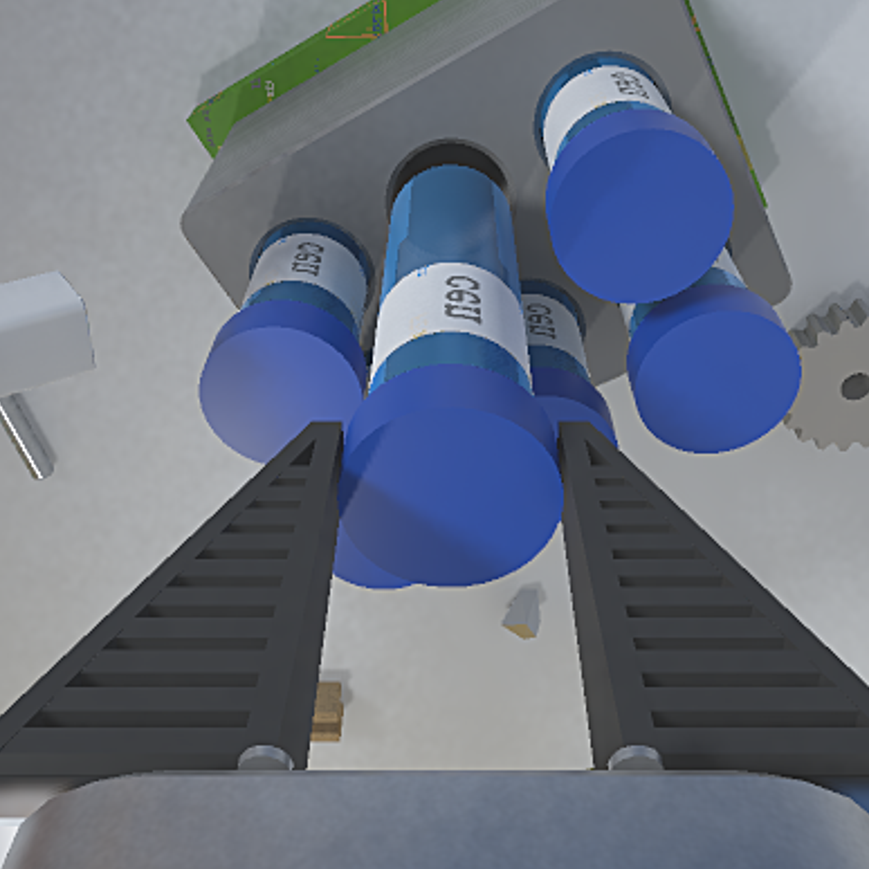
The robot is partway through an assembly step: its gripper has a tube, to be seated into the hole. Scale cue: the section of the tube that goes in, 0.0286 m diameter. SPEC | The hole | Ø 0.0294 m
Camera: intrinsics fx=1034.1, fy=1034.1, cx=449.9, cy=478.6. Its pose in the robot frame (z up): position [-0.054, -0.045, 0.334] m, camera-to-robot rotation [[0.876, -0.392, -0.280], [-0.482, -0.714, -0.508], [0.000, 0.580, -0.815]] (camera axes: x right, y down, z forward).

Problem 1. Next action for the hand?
It's lined up and straight, so push it straight in.
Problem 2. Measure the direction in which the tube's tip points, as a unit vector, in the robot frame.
[0.01, 0.01, -1.00]
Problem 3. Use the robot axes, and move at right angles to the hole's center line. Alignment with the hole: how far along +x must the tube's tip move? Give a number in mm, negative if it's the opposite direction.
0.0
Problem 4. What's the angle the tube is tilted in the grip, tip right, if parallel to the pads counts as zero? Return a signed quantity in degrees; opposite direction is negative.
0.1
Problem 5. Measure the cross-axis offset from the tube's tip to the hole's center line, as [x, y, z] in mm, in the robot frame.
[0.0, 0.0, 0.0]
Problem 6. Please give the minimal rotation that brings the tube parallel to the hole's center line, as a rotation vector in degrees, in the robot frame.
[0, 0, 0]
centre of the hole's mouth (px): (451,204)
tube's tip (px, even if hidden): (451,223)
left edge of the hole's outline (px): (391,204)
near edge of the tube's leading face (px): (451,169)
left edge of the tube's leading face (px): (397,223)
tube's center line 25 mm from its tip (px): (451,267)
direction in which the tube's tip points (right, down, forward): [0.00, -0.59, 0.81]
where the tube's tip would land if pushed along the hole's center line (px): (451,204)
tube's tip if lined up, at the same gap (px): (451,223)
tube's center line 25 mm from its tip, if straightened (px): (451,266)
